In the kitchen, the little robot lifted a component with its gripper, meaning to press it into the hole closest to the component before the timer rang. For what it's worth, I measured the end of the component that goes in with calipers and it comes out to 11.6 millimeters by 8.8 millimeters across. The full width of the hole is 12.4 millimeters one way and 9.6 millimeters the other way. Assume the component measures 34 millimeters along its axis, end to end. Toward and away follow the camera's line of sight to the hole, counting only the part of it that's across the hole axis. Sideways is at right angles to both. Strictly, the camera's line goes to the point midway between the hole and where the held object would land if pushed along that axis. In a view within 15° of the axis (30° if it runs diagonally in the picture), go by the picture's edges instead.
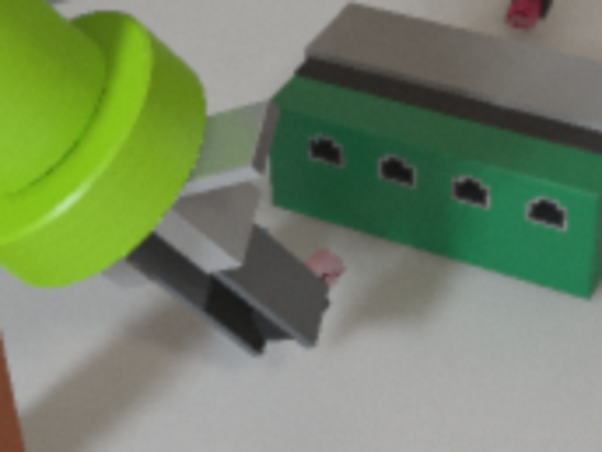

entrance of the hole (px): [396, 172]
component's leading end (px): [329, 263]
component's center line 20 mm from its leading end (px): [297, 298]
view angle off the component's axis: 49 degrees
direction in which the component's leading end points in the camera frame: [0.51, -0.55, 0.66]
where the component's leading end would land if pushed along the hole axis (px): [400, 173]
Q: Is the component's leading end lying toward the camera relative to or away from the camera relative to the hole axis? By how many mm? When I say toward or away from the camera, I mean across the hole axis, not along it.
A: 0.8 mm toward
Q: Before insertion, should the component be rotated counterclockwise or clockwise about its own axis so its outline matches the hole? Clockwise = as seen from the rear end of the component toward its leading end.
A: clockwise
